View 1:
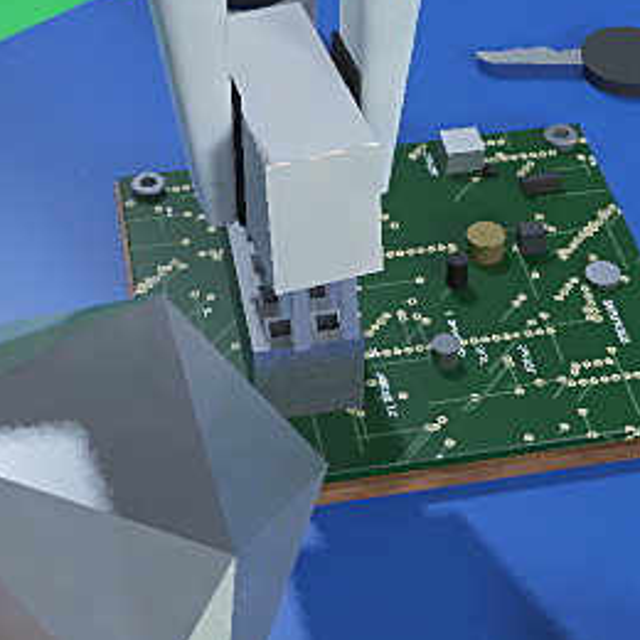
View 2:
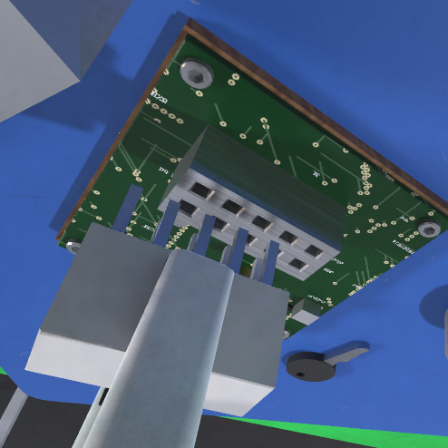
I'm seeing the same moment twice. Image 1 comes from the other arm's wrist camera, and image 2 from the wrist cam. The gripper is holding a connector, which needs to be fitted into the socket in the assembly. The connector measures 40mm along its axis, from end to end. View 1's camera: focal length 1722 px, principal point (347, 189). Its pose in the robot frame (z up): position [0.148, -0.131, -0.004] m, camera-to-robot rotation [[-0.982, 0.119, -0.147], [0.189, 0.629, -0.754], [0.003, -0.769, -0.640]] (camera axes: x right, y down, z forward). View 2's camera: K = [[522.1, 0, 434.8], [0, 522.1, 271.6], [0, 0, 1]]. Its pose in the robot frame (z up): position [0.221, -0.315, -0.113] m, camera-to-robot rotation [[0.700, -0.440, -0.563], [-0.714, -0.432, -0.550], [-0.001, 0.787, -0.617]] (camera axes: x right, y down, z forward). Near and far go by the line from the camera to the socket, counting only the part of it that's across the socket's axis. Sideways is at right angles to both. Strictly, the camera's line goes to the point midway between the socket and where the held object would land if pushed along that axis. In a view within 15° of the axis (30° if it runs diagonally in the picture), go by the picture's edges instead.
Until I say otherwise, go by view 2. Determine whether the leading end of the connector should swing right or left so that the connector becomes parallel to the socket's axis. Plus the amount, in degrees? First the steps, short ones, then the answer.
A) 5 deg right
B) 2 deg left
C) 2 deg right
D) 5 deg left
Leading end at (203, 228)
10 mm back along its center line: (193, 260)
If it were straight, that would be at (191, 260)
The difference has a component of 2.0 px right
At about 4.79 px/mm, that's 2.0 / 4.79 = 0.4 mm
Its back end leans asin(0.4 / 10) = 2° that way, so its leading end points left
Answer: C

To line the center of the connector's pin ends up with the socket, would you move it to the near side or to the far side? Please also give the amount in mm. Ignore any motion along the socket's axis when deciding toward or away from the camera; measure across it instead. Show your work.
View 2: leading end at (203, 228), socket at (253, 231)
View 1: leading end at (298, 277), socket at (288, 259)
Let g be the gap along the axis, d the offset away from view 2's camera, and s the offset to the right in view 2
s ≈ -11.3 mm
In view 2 it looks 2.5 mm out along the axis: 0.77 g + 0.64 d + 0.03 s = 2.5
In view 1 it looks 1.6 mm across the axis (right is positive): 0.91 d - 0.42 s = 1.6
Solving: g = 6.6 mm, d = -3.5 mm
Answer: far side, 3.5 mm

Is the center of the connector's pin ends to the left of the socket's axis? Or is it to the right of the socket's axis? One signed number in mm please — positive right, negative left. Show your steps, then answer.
Leading end at (203, 228), socket at (253, 231)
Gap along the axis ≈ 6.5 mm
Pushed straight in, it lands at (210, 208)
Its miss has a component of 47.8 px left
Scale that way ≈ 4.23 px/mm
Offset = 47.8 / 4.23 = 11.3 mm
Answer: -11.3

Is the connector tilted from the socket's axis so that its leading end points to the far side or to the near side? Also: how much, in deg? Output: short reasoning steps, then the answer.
If it were straight, the connector would be seen about 52° from end-on
It's seen about 50° from end-on
Its back end leans 52 - 50 = 2° to the near side, so its leading end points to the far side
Answer: far side, 2 deg

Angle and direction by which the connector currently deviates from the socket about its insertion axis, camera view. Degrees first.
6° counterclockwise
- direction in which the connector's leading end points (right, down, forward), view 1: [0.04, 0.78, 0.62]
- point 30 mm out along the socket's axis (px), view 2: (224, 329)
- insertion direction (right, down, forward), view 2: [0.00, -0.79, 0.62]
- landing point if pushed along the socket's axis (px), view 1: (298, 306)
